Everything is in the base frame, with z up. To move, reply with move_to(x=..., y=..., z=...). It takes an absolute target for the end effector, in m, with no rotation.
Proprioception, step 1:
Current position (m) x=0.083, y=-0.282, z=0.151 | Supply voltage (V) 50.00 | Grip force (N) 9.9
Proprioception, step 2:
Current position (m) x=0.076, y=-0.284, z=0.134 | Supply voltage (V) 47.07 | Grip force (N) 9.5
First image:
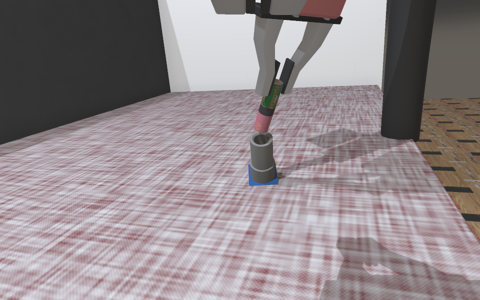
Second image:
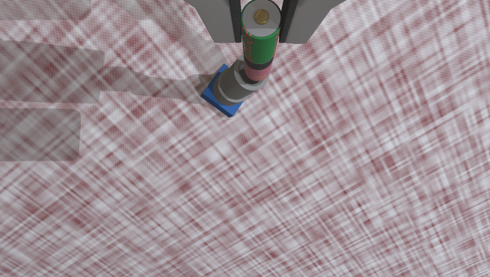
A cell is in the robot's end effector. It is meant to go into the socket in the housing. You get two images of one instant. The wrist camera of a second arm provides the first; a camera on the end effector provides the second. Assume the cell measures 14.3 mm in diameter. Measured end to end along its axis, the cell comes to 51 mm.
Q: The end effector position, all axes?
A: x=0.076, y=-0.284, z=0.134
